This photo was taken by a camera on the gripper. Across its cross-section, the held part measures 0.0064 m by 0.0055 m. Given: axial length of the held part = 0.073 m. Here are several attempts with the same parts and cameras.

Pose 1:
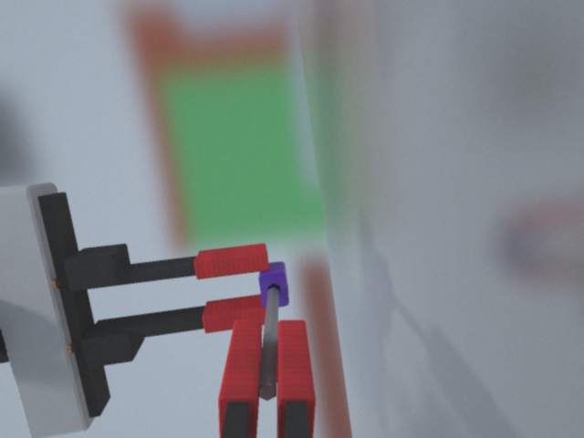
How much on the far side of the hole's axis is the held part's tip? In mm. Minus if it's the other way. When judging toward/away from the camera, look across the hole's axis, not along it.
1.2
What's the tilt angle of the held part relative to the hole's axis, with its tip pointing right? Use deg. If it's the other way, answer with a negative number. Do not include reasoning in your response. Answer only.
0
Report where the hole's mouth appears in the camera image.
[274, 289]
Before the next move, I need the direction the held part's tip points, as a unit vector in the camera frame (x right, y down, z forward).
[-0.03, -0.20, 0.98]
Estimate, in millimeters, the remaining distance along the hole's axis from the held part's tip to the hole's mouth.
1.1 mm

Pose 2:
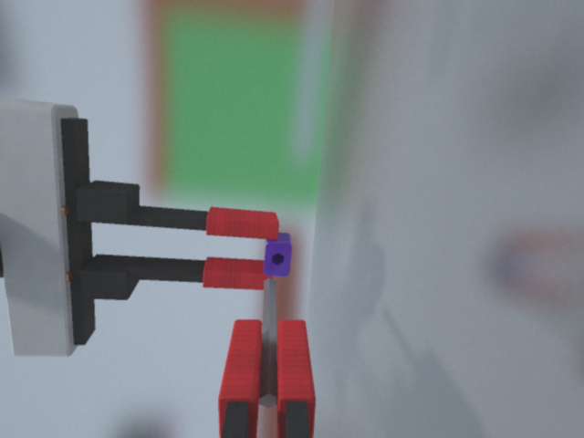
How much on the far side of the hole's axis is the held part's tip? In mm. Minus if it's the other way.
8.8
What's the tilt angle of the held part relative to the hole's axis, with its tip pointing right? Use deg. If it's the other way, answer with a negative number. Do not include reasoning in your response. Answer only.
-1
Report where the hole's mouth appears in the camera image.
[278, 259]
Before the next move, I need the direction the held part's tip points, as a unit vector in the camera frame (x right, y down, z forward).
[-0.06, -0.31, 0.95]
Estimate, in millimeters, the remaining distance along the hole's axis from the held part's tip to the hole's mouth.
10.0 mm

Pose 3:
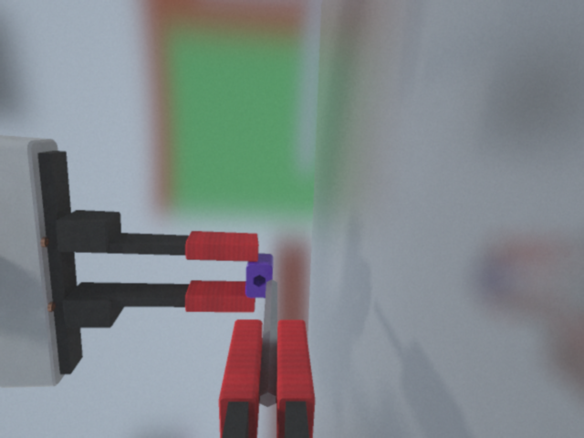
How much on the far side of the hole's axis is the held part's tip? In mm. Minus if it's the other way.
-1.9
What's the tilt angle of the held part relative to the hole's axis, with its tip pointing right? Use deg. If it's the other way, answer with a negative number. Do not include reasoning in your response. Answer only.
-1
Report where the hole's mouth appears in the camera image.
[259, 281]
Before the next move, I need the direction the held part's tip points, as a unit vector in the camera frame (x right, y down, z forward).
[-0.04, -0.29, 0.96]
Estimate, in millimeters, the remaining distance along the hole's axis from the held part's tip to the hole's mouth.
7.0 mm

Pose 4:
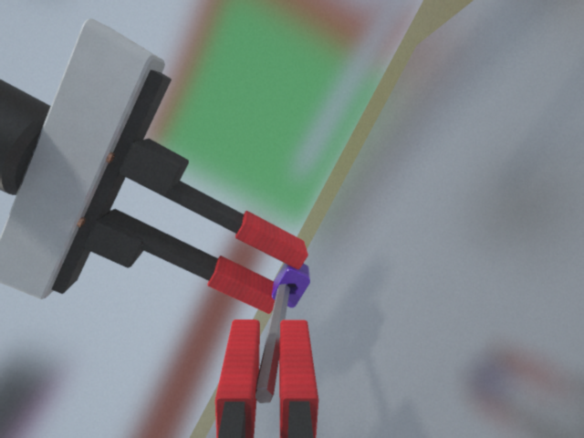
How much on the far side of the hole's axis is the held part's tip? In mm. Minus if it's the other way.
-0.3
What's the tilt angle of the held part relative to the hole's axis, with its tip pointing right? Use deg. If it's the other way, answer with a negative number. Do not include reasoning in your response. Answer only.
3
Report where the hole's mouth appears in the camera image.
[291, 288]
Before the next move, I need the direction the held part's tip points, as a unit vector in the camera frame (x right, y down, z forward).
[0.06, -0.25, 0.97]
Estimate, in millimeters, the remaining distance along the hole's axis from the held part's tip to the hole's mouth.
1.1 mm

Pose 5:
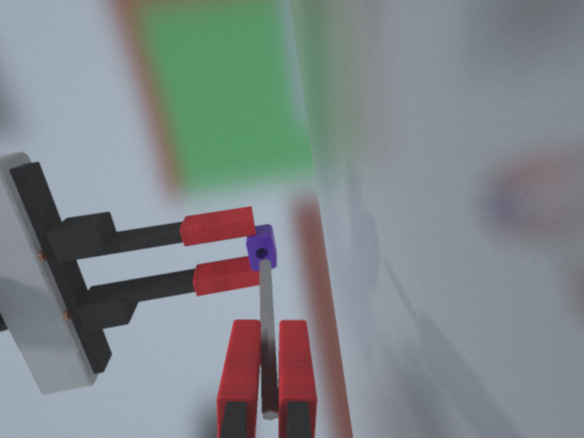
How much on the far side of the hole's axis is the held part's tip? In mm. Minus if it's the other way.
-0.2
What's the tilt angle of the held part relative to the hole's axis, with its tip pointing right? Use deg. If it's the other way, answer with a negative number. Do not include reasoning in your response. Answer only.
-3
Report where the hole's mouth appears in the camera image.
[261, 253]
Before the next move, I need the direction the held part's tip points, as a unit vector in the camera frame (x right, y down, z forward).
[-0.09, -0.54, 0.83]
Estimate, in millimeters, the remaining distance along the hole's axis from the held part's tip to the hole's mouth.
10.5 mm

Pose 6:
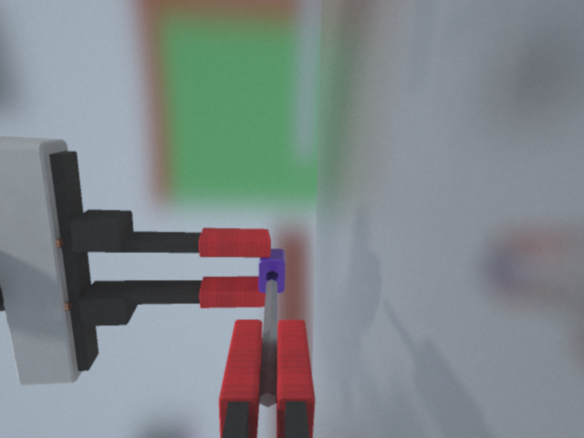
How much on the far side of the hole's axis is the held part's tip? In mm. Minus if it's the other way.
0.0
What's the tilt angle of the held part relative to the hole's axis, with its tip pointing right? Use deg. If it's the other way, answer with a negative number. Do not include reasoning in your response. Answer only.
0
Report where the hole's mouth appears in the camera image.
[272, 276]
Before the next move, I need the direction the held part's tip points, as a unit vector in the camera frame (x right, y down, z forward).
[-0.04, -0.29, 0.96]
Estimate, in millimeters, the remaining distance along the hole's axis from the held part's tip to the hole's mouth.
9.2 mm

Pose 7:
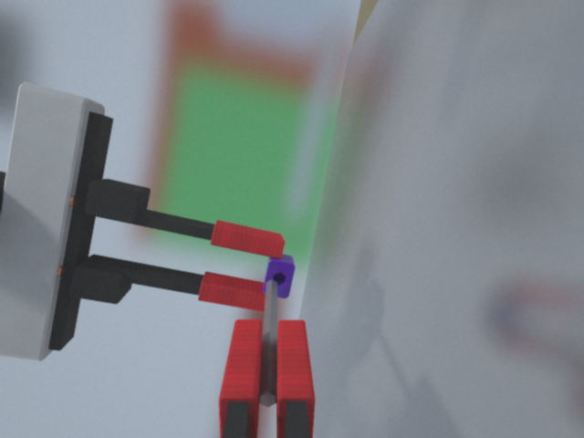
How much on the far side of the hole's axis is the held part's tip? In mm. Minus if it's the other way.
2.0
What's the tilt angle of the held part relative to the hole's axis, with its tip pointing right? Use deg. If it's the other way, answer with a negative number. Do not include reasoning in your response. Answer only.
0
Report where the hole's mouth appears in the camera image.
[279, 278]
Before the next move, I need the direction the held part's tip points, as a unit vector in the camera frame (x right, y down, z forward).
[-0.04, -0.29, 0.96]
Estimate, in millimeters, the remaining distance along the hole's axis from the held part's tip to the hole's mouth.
3.0 mm

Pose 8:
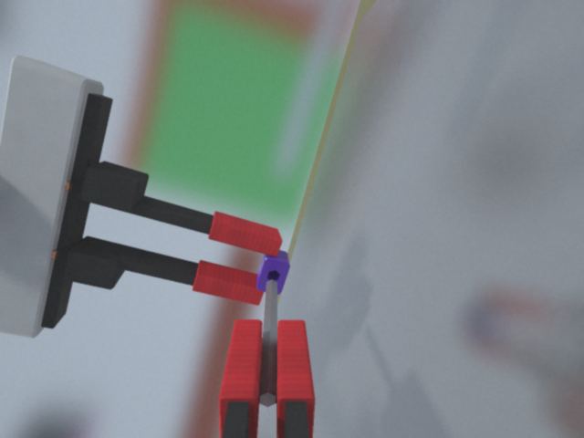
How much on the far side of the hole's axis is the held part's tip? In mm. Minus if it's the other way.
1.4
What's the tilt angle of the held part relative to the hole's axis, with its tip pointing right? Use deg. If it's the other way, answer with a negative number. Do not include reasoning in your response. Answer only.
2
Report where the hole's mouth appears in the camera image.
[273, 276]
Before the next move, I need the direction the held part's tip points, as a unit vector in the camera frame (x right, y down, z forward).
[-0.04, -0.29, 0.96]
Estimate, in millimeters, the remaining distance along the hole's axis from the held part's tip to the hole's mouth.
6.9 mm
